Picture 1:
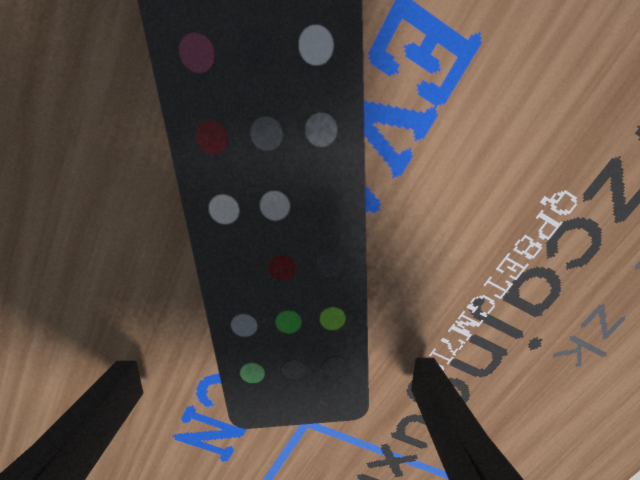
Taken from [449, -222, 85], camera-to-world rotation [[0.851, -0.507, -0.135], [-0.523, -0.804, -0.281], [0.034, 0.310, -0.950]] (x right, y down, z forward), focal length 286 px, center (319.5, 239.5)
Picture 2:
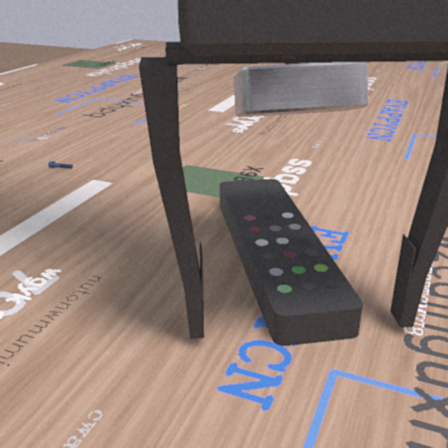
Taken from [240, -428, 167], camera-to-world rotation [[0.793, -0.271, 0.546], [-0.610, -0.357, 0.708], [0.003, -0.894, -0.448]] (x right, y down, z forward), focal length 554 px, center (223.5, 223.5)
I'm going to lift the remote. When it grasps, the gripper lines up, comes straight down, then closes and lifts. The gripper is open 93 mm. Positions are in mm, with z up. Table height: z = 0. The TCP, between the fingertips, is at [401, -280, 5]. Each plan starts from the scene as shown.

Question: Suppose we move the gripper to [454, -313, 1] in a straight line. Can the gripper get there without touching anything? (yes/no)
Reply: no

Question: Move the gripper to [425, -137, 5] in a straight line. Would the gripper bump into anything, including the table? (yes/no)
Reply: yes

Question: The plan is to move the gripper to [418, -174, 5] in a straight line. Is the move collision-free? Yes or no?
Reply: No
